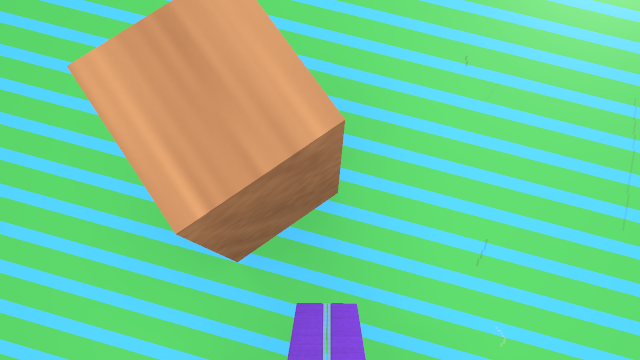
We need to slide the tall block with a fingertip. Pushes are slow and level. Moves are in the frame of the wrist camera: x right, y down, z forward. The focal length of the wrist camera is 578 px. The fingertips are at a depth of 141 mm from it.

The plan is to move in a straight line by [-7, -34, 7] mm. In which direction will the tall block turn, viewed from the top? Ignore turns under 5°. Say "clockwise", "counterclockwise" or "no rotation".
counterclockwise

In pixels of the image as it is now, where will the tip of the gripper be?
[300, 179]

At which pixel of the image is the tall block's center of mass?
[234, 144]
